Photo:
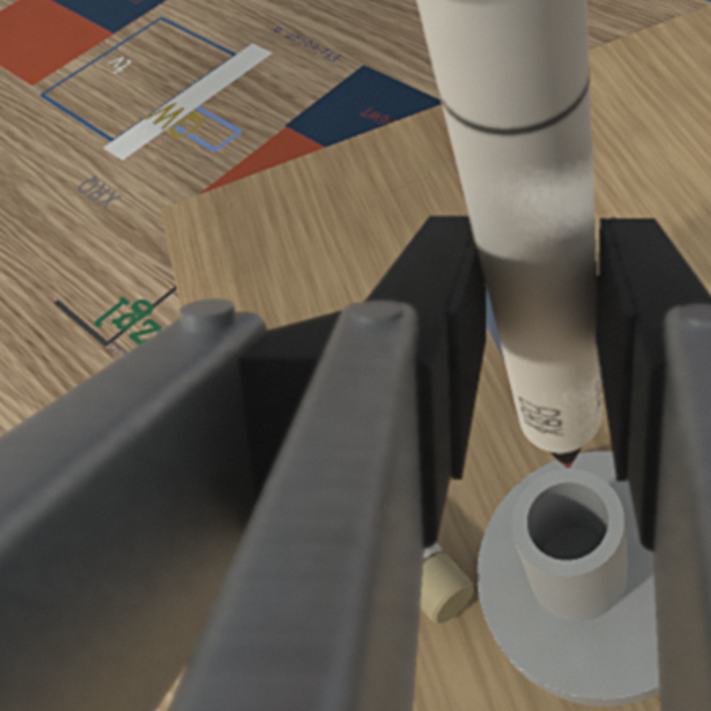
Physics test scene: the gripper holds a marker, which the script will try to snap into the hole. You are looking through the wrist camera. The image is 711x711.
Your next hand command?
Swing the marker's upper end 6° further from the camera, pivoting on its lower end. Move the marker 2.7 mm to the left and 5.3 mm further from the camera. Then push it straight in.
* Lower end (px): (567, 464)
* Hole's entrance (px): (567, 520)
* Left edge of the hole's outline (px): (527, 528)
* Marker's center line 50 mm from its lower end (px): (552, 354)
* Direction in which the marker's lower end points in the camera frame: [0.08, 0.53, 0.85]
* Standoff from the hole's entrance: 41.2 mm
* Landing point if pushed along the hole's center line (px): (581, 537)
